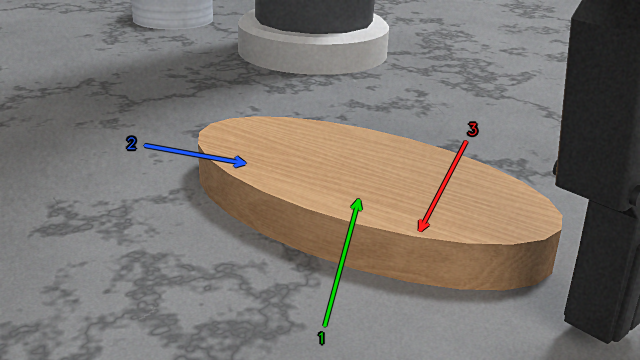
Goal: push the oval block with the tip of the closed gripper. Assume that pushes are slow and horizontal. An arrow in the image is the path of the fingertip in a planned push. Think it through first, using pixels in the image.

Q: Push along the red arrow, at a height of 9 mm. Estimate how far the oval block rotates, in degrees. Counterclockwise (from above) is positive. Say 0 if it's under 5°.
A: Center of mass: (361, 190)
Path: (465, 142) to (420, 229)
Looking along the push, its line passes 26 mm left of the center of mass.
Pushing on the left turns it clockwise.
Answer: -43
